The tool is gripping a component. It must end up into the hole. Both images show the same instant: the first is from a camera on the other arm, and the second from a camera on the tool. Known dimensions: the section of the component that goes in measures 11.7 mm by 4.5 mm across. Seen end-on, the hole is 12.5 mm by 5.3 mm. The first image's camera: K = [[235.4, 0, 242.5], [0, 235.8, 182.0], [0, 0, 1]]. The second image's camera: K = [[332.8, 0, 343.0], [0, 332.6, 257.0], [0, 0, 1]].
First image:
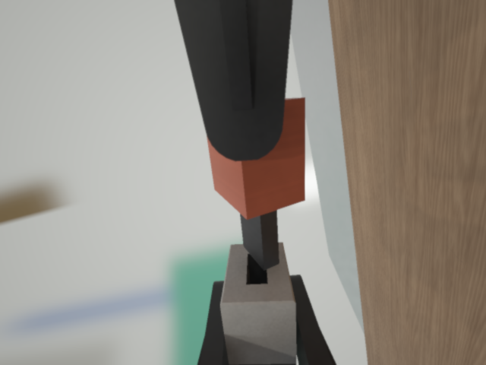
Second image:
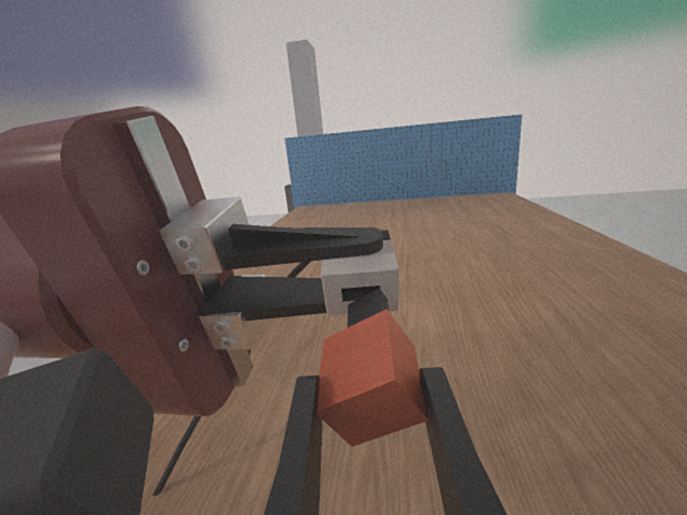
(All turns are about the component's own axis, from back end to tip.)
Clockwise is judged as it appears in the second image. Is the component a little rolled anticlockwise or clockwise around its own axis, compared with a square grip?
anticlockwise
